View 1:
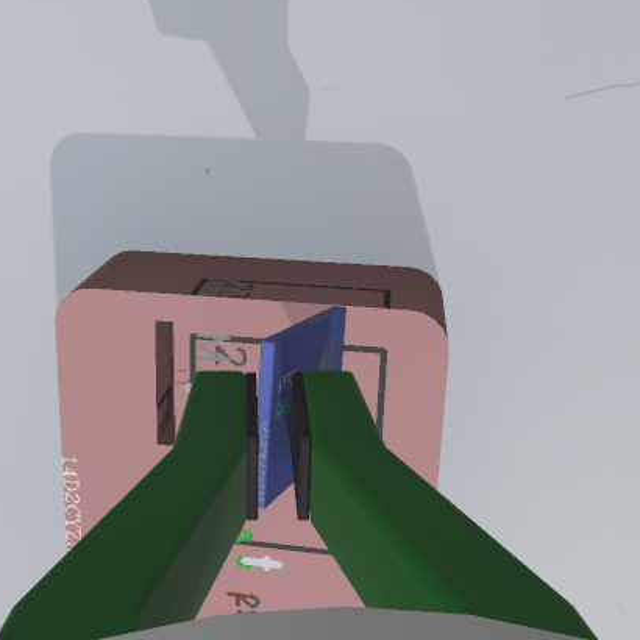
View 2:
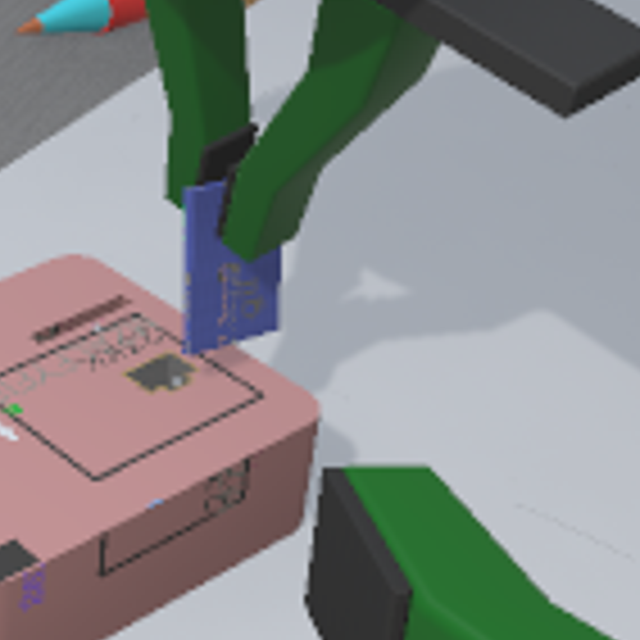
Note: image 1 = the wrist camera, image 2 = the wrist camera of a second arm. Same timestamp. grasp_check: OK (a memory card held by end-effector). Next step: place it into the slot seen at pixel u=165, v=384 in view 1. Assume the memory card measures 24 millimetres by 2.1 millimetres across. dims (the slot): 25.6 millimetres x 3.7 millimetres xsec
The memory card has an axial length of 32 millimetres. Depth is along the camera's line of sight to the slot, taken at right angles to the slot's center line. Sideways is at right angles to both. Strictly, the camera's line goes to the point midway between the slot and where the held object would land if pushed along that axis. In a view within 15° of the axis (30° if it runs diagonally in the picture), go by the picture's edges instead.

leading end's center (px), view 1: [335, 375]
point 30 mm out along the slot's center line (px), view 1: [116, 461]
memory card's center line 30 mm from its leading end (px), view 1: [268, 421]
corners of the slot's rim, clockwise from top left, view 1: [154, 320], [174, 322], [175, 446], [157, 444]
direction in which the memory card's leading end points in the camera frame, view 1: [0.42, -0.11, 0.90]
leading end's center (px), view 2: [231, 342]
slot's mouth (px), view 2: [81, 319]
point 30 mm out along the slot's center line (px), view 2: [89, 192]
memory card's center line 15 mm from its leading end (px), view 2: [233, 267]
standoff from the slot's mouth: 8.9 mm
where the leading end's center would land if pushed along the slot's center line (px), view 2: [227, 379]
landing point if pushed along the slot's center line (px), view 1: [339, 355]
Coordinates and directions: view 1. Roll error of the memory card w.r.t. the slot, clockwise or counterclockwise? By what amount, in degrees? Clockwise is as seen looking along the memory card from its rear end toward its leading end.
0 degrees
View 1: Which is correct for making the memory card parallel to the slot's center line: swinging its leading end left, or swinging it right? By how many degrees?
left, 17 degrees
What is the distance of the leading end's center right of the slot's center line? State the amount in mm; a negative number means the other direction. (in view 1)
27.5
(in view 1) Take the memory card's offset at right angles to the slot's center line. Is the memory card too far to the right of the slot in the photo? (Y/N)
Y
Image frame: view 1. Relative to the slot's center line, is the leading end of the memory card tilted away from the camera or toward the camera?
away
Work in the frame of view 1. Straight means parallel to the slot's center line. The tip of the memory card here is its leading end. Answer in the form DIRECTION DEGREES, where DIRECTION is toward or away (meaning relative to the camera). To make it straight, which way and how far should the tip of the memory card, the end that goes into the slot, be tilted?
toward 3
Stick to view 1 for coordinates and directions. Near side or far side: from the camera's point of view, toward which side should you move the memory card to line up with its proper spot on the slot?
Far side
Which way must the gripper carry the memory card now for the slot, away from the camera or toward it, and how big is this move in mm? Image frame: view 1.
Away from the camera, 19.6 mm.
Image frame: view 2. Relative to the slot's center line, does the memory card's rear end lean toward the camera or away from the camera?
away
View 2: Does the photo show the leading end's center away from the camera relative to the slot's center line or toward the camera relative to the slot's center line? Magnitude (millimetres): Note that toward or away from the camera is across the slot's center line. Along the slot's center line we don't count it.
toward, 16.2 mm
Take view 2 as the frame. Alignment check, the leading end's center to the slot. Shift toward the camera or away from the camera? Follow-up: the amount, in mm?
away, 16.2 mm
